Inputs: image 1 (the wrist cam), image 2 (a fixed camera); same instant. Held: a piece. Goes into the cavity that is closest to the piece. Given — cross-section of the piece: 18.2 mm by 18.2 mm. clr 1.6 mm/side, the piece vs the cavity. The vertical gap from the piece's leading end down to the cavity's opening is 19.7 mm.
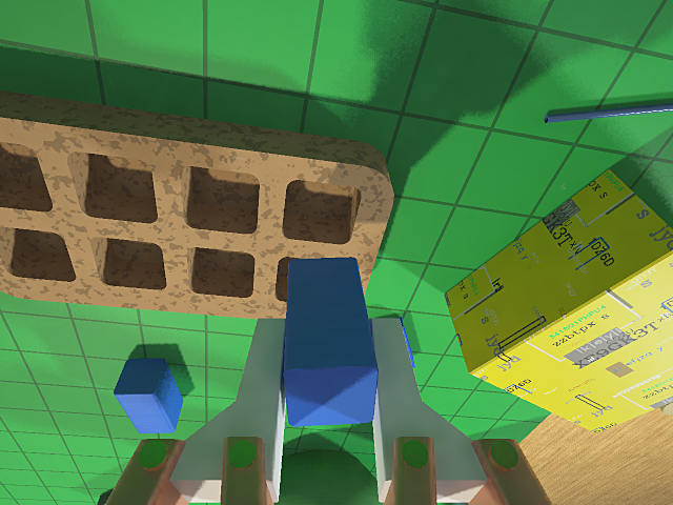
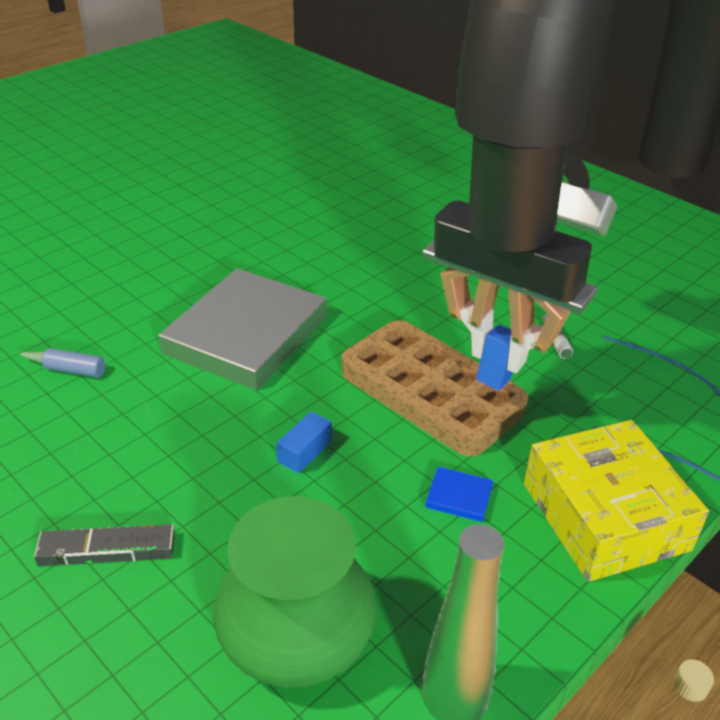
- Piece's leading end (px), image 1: [323, 284]
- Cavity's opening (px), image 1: [320, 214]
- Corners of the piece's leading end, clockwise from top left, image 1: [287, 258], [357, 256], [355, 308], [291, 310]
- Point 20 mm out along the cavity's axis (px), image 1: [320, 260]
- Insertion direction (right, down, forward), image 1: [-0.02, -0.65, 0.76]
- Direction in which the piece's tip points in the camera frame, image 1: [-0.06, -0.55, 0.83]
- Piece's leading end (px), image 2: [493, 379]
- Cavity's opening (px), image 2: [495, 393]
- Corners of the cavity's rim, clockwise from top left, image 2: [473, 393], [492, 378], [517, 393], [498, 408]
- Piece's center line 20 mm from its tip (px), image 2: [499, 355]
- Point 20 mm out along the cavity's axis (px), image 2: [498, 371]
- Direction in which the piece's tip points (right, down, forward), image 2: [-0.11, 0.82, 0.57]
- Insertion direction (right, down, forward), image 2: [-0.02, 0.78, 0.63]
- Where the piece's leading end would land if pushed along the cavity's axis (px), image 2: [489, 401]
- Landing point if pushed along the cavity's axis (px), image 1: [322, 238]
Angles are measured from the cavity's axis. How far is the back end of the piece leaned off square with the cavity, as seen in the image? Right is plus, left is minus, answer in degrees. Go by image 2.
4°
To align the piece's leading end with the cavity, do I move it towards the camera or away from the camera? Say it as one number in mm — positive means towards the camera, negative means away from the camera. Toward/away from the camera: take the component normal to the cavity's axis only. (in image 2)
-8.8
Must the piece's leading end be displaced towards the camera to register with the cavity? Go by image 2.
No
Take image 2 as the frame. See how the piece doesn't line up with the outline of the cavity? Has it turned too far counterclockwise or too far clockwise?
counterclockwise
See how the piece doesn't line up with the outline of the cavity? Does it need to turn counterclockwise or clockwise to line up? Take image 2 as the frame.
clockwise
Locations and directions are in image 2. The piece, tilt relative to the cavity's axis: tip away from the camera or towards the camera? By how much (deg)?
6° towards
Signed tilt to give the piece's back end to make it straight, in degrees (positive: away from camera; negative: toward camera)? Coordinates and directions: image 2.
-6°
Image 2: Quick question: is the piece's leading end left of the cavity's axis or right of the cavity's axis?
Left
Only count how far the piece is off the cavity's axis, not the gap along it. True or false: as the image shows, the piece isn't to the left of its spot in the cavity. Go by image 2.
False
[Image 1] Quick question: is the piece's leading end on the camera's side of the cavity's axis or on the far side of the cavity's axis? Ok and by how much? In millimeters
9.3 mm to the far side
